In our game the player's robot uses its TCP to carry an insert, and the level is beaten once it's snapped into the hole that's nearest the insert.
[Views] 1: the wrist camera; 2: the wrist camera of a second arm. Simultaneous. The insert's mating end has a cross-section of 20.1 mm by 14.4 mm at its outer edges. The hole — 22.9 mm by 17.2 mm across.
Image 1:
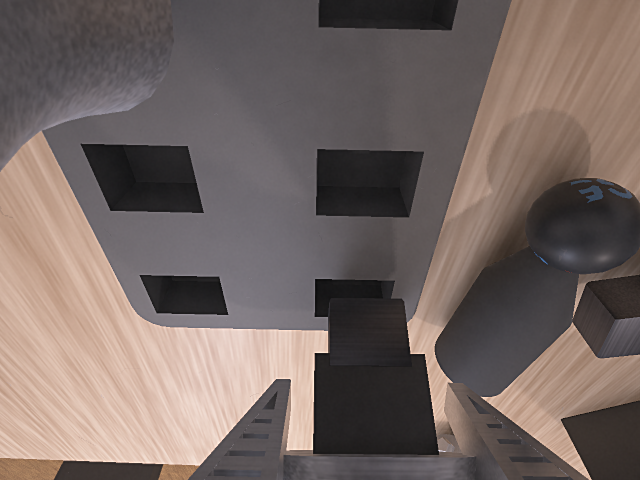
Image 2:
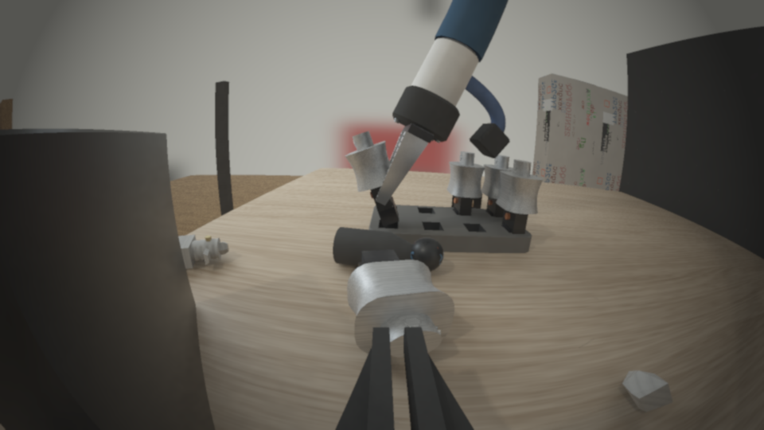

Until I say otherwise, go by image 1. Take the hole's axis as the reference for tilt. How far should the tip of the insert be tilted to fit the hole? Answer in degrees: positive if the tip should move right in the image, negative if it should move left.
-3°

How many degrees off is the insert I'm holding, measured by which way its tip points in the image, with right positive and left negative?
3°

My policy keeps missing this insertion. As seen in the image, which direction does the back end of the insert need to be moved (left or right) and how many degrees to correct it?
Right, 3 degrees

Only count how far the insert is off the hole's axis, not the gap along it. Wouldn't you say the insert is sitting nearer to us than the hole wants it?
Yes

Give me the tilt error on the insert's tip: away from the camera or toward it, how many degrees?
Toward the camera, 21°

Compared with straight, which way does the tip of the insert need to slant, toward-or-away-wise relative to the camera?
Away from the camera

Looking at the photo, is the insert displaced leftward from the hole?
No
